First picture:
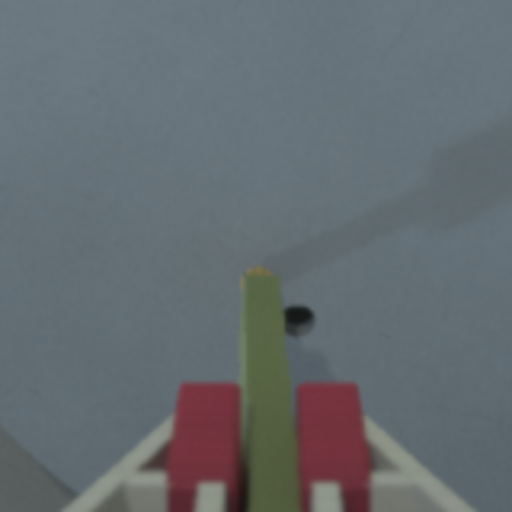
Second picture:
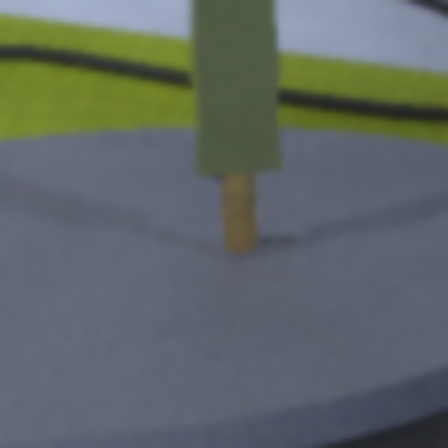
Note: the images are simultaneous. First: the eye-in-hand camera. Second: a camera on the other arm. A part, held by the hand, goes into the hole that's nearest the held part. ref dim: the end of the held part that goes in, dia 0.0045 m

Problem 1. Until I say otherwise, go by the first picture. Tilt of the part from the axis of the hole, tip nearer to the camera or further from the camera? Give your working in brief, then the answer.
If it were straight, the part would be seen about 21° from end-on
It's seen about 22° from end-on
Its back end leans 22 - 21 = 1° further from the camera, so its tip points nearer to the camera
Answer: nearer
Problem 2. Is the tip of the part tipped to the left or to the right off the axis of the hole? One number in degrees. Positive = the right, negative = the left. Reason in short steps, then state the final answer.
Tip at (257, 281)
50 mm back along its center line: (266, 465)
If it were straight, that would be at (252, 454)
The difference has a component of 13.4 px to the right
At about 10.13 px/mm, that's 13.4 / 10.13 = 1.3 mm
Its back end leans asin(1.3 / 50) = 1° that way, so its tip points to the left
Answer: -1
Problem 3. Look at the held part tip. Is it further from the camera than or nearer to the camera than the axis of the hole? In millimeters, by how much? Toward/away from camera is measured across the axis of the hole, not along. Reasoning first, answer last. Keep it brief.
The first picture: tip at (257, 281), hole at (297, 320)
The second picture: tip at (240, 248), hole at (276, 239)
Let g be the gap along the axis, d the offset away from the first picture's camera, and s the offset to the right in the first picture
s ≈ -5.5 mm
In the first picture it looks -6.0 mm out along the axis: 0.39 g + 0.92 d + 0.04 s = -6.0
In the second picture it looks -1.0 mm out along the axis: 0.96 g + 0.08 d + 0.27 s = -1.0
Solving: g = 1.1 mm, d = -6.7 mm
Answer: nearer, 6.7 mm
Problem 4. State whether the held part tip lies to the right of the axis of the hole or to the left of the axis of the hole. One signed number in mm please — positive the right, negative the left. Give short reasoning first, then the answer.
Tip at (257, 281), hole at (297, 320)
Gap along the axis ≈ 1.1 mm
Pushed straight in, it lands at (257, 278)
Its miss has a component of 39.1 px to the left
Scale that way ≈ 7.11 px/mm
Offset = 39.1 / 7.11 = 5.5 mm
Answer: -5.5
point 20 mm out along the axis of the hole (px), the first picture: (301, 380)
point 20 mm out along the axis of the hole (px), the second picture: (270, 94)
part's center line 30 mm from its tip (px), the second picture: (232, 19)
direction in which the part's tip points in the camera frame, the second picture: [0.06, 0.96, 0.27]
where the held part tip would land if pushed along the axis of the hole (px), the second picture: (241, 256)
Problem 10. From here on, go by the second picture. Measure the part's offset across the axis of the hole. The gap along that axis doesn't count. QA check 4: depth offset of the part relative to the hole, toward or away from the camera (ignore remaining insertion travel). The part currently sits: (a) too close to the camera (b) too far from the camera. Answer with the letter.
a
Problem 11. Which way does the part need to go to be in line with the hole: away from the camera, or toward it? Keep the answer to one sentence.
It needs to go away from the camera.
